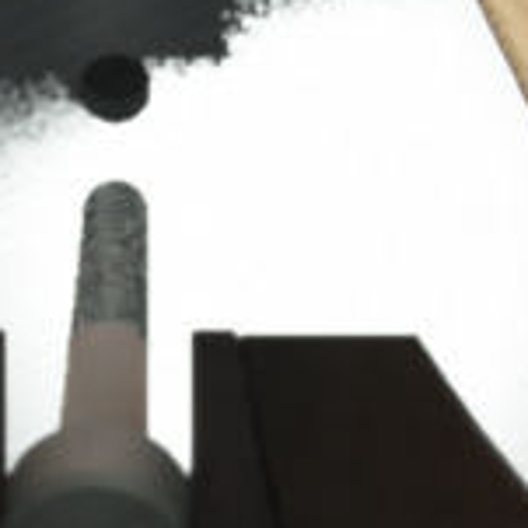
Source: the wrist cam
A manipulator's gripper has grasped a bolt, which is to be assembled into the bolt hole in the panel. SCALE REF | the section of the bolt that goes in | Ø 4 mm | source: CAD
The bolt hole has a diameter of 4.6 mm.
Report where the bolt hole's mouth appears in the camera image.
[115, 89]
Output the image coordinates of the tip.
[116, 209]
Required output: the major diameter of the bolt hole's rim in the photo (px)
74 px
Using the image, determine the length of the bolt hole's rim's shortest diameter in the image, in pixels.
71 px
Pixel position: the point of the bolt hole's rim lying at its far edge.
[115, 125]
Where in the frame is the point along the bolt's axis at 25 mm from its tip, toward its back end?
[100, 486]
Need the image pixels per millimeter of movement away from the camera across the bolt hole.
15.5
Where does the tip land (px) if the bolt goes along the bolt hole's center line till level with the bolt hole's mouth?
[115, 148]
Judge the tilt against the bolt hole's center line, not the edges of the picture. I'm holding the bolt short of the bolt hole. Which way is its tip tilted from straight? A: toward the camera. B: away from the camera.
A
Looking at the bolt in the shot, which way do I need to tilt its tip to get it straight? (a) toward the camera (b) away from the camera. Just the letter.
b
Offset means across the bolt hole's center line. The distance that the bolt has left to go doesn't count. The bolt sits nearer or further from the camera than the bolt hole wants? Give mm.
Further, 4 mm.
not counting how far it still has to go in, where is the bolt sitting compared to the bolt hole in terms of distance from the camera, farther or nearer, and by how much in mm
farther, 4 mm
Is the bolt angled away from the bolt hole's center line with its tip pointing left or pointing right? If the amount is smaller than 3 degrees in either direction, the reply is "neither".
neither
